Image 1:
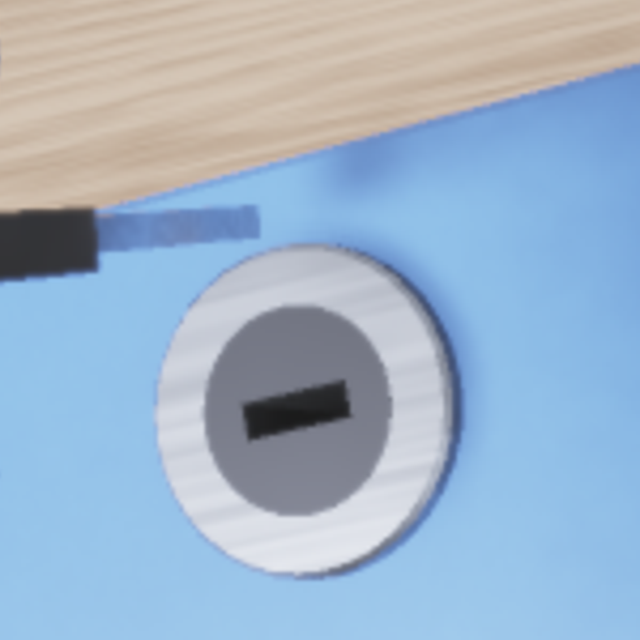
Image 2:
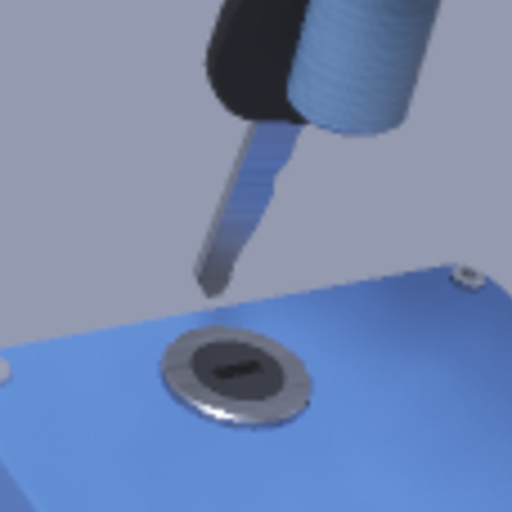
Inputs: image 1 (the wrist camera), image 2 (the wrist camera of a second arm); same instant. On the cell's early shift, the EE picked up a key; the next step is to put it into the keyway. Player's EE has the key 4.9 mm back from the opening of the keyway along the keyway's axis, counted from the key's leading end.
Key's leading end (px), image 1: (244, 222)
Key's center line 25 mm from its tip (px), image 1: (13, 239)
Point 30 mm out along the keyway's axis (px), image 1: (9, 379)

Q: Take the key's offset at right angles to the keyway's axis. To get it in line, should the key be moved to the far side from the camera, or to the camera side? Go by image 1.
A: To the camera side, 2.7 mm.

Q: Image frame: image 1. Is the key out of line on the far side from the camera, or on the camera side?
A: On the far side from the camera, 2.7 mm.
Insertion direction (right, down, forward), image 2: [-0.21, 0.80, 0.56]
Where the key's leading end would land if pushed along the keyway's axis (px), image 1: (284, 231)

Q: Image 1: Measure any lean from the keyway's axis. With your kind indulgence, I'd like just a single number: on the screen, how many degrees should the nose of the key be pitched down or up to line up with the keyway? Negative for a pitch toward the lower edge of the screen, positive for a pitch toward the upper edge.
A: -8°

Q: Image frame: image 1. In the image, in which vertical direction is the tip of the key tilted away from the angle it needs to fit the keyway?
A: Up

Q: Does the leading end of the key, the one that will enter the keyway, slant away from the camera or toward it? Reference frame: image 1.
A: away

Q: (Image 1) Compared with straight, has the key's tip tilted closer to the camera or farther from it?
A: Farther from the camera.
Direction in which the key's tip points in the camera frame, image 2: [-0.29, 0.70, 0.65]
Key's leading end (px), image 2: (211, 292)

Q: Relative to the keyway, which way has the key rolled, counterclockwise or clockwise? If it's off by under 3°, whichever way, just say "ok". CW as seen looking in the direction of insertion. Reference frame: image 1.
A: Clockwise

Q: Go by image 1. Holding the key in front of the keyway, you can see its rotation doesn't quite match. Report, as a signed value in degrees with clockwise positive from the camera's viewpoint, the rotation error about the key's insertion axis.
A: +11 degrees
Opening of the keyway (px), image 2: (238, 370)
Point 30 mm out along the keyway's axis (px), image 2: (289, 179)
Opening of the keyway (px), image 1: (296, 410)

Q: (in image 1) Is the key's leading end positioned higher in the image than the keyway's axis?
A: Yes

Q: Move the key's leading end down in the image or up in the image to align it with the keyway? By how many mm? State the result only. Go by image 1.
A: Down, 10.4 mm
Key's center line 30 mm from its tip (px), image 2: (279, 120)
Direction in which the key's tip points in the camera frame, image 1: [0.35, -0.13, 0.93]
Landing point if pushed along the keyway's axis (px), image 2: (204, 321)

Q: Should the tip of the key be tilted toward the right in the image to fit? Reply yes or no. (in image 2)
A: yes

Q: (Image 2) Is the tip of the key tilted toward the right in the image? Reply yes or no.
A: no

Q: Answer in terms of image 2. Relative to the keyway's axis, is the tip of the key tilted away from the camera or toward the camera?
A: Away

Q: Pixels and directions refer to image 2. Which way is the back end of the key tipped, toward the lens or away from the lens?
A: Toward the lens
